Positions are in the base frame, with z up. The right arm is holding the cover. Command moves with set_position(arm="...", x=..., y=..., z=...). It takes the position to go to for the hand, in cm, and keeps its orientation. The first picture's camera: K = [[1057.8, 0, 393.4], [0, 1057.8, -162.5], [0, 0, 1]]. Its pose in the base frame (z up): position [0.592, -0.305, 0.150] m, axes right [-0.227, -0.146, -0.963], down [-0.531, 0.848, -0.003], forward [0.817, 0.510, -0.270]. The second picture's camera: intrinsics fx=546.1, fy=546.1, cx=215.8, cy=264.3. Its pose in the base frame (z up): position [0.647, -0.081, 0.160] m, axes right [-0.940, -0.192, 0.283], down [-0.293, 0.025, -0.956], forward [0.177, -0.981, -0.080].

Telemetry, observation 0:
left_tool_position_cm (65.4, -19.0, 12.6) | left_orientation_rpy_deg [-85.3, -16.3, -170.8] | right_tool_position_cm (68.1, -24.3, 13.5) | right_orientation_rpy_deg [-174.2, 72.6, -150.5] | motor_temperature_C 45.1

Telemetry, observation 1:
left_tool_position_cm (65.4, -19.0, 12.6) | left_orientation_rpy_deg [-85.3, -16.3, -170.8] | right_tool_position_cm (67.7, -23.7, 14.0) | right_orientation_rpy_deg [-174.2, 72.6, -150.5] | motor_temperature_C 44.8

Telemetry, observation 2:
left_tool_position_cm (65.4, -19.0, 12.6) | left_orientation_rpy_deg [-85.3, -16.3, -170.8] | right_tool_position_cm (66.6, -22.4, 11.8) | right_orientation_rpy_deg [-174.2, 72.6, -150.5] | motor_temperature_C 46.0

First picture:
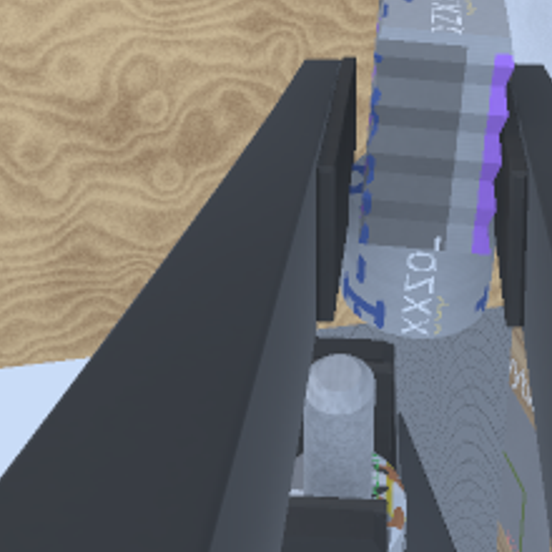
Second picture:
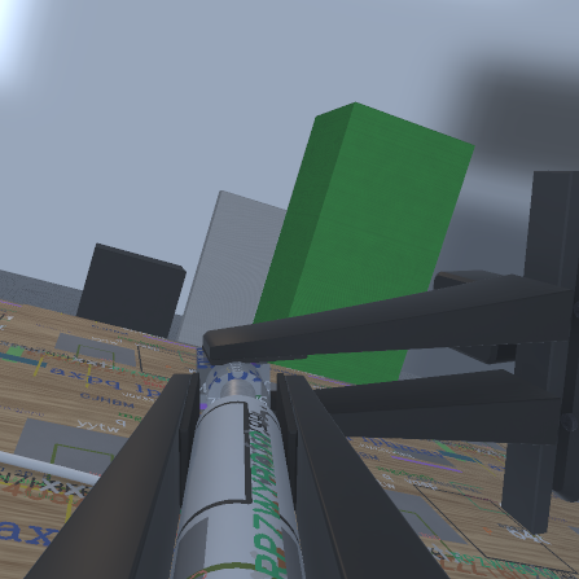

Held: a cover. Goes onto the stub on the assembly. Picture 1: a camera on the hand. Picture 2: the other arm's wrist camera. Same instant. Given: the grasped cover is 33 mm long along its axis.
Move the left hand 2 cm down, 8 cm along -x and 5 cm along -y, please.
set_position(arm="left", x=57.4, y=-24.0, z=10.6)
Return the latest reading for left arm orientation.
[-85.3, -16.3, -170.8]
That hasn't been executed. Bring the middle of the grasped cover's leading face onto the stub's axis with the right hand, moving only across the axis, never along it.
set_position(arm="right", x=66.8, y=-22.3, z=12.5)
